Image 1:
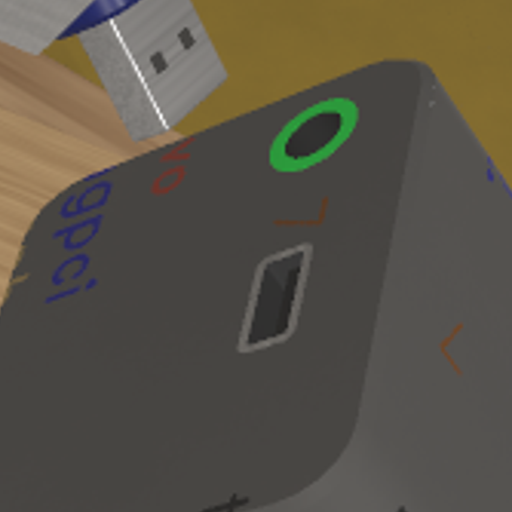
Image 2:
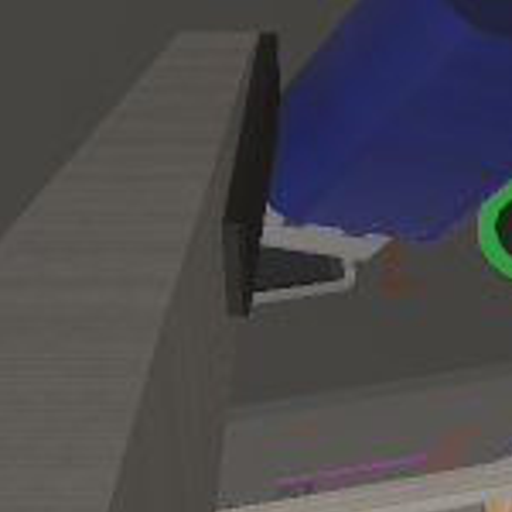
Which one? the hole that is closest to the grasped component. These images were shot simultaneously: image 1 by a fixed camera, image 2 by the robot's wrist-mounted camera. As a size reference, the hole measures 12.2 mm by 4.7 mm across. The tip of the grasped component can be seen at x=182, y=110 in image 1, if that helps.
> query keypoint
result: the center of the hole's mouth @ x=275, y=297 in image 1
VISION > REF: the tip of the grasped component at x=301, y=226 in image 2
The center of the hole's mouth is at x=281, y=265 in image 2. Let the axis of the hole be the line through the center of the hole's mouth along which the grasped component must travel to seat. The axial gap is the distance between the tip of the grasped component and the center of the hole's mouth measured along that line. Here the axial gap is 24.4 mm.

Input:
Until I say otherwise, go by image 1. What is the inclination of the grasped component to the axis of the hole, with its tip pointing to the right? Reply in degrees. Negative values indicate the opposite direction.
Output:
-10

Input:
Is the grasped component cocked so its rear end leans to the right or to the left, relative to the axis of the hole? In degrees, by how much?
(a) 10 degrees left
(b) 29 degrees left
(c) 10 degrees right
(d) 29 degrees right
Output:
c

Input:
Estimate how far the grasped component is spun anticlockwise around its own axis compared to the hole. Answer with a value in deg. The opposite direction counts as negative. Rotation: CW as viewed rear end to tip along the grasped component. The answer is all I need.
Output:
-11

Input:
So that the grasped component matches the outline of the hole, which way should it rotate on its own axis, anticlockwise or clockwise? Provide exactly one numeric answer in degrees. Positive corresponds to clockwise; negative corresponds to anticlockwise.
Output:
-11

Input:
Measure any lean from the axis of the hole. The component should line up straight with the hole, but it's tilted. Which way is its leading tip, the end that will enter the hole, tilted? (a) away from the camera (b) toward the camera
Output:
b

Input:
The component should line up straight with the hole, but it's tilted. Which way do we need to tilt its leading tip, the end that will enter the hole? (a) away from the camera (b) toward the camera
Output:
a

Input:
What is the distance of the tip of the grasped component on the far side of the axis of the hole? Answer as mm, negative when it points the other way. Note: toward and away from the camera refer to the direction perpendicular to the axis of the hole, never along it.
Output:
-2.2
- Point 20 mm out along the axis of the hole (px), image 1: x=169, y=158
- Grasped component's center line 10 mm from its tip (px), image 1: x=133, y=16
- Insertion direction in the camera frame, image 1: [0.58, 0.63, 0.52]
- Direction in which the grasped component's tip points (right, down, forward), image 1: [0.47, 0.83, 0.29]
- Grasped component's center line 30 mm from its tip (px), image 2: x=458, y=70
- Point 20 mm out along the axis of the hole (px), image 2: x=289, y=196
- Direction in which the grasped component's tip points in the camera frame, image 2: [-0.42, 0.47, 0.78]
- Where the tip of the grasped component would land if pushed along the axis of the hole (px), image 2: x=288, y=308
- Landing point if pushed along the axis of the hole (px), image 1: x=312, y=284
